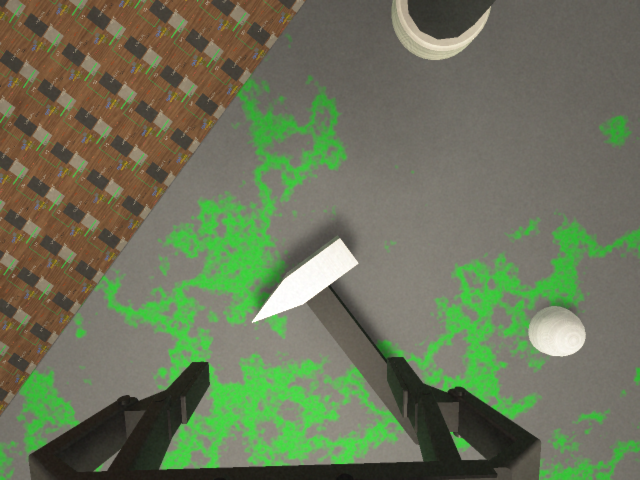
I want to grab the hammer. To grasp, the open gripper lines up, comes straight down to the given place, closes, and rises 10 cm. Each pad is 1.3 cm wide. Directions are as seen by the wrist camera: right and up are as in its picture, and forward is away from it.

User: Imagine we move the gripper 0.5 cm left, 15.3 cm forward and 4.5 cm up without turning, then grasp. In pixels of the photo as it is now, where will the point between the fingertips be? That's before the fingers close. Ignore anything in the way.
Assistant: (304, 263)

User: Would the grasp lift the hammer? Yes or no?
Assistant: No

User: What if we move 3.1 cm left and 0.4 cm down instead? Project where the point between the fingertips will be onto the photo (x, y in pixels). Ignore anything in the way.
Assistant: (241, 378)

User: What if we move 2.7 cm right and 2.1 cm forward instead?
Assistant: (345, 355)

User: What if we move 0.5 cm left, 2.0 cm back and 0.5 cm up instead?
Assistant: (284, 379)

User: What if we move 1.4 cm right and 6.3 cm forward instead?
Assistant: (323, 333)

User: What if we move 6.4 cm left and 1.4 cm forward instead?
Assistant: (190, 360)

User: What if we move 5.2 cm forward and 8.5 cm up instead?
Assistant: (303, 218)

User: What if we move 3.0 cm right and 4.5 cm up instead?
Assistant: (354, 287)

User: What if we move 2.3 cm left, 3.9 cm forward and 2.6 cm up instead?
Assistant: (268, 306)
